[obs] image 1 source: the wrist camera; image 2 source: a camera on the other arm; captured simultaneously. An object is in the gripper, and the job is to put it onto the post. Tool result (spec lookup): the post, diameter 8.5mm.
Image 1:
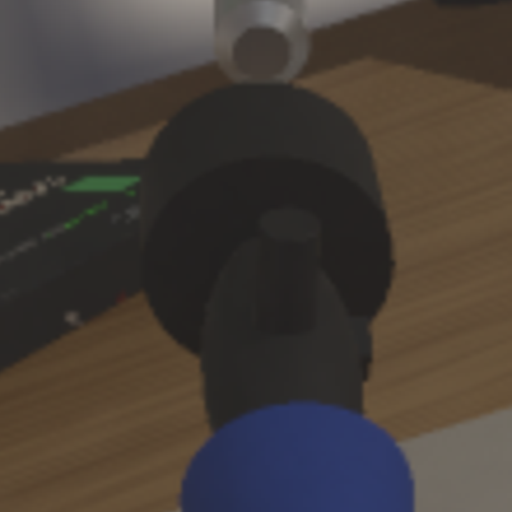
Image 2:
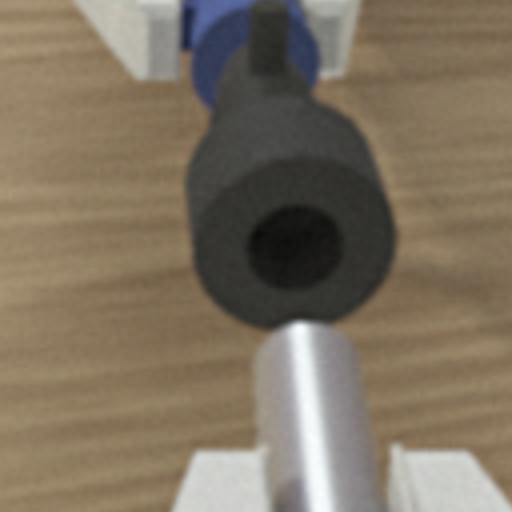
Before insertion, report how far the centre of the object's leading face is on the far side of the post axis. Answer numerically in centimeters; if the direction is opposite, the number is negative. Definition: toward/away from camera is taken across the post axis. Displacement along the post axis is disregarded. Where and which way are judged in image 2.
0.24
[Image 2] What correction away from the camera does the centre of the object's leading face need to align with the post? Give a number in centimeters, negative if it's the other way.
-0.24
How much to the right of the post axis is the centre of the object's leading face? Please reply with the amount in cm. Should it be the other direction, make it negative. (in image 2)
0.03
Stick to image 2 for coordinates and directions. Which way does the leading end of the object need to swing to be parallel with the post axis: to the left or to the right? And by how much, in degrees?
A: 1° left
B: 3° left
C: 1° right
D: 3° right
B
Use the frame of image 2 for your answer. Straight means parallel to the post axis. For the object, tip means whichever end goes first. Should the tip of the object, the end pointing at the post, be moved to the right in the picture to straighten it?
No
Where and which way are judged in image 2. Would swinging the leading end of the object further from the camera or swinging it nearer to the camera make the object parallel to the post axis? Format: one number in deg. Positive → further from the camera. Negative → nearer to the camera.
1
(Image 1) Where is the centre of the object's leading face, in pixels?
(257, 186)
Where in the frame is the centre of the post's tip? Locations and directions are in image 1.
(261, 52)
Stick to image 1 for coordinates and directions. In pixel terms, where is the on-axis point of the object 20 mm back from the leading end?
(274, 323)
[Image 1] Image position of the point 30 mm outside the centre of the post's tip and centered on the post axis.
(270, 219)
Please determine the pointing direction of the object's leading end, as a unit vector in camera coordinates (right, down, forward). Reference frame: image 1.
[-0.03, -0.57, 0.82]
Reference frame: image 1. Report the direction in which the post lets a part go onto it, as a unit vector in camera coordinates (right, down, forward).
[0.01, -0.55, 0.83]
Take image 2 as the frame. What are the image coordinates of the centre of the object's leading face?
(295, 248)
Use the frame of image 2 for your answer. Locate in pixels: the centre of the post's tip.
(305, 356)
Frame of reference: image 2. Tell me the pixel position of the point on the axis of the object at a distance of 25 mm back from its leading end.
(268, 126)
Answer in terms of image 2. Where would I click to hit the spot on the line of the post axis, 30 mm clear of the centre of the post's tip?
(282, 175)
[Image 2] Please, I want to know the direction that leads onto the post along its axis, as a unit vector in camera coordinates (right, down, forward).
[0.00, 0.53, -0.85]
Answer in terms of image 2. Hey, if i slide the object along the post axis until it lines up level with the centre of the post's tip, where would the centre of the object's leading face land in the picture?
(311, 380)
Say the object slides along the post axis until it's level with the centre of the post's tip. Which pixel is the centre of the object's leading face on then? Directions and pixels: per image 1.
(253, 77)
